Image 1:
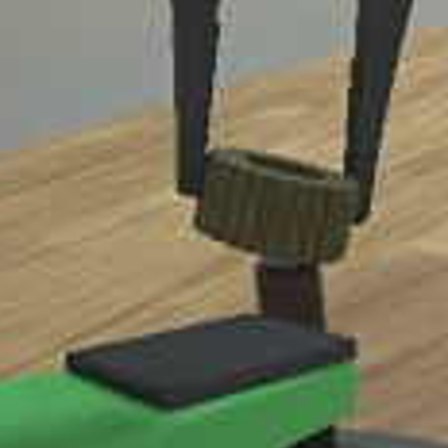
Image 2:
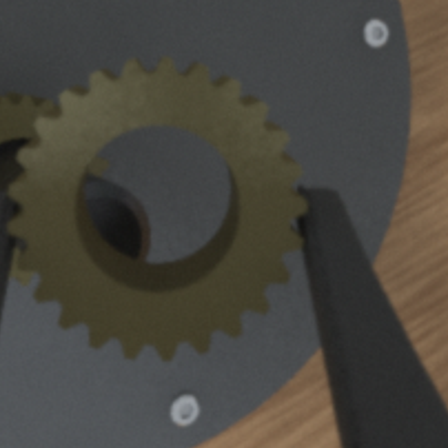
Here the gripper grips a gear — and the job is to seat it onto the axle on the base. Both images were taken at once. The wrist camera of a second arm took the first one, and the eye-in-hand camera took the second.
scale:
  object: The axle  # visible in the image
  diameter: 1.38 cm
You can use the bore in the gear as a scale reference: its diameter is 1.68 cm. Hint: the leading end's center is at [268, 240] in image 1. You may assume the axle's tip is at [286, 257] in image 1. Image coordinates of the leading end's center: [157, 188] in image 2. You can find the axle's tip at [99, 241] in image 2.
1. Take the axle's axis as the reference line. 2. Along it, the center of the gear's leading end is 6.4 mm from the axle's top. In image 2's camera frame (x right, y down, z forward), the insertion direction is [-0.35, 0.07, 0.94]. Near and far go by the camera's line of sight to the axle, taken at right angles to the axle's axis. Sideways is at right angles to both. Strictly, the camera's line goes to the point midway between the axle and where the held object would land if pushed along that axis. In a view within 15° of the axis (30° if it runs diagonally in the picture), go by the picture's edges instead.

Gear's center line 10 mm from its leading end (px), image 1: [279, 191]
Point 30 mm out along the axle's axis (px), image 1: [274, 113]
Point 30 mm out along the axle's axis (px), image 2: [183, 295]
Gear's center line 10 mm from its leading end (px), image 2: [157, 201]
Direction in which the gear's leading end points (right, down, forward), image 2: [-0.04, 0.07, 1.00]
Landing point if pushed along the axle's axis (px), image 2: [141, 182]
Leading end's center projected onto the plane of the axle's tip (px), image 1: [271, 271]

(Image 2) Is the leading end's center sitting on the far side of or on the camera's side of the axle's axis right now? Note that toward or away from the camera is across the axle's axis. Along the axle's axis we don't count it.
Far side

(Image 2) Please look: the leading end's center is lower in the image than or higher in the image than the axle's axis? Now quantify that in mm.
8 mm higher

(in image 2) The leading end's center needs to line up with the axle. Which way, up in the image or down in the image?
Down

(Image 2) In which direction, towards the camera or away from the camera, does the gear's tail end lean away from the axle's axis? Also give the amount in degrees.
16° towards

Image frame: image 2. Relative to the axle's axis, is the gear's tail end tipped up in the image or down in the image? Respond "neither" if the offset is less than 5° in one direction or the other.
Down
